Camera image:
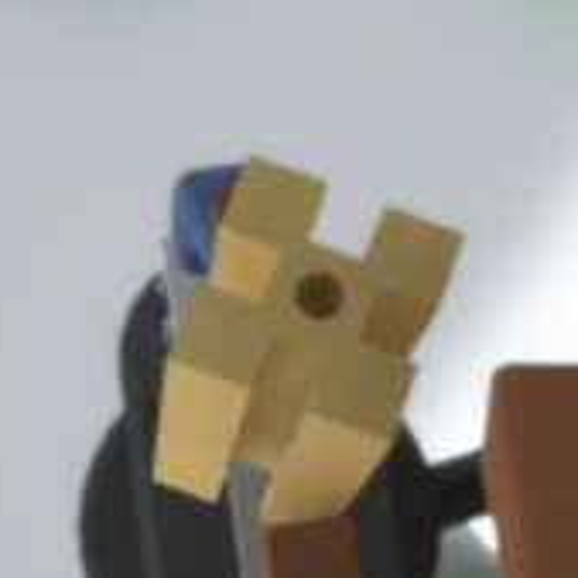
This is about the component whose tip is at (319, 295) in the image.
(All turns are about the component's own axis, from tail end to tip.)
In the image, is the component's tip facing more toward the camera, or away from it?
Toward
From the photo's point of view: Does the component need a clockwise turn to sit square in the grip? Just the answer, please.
No
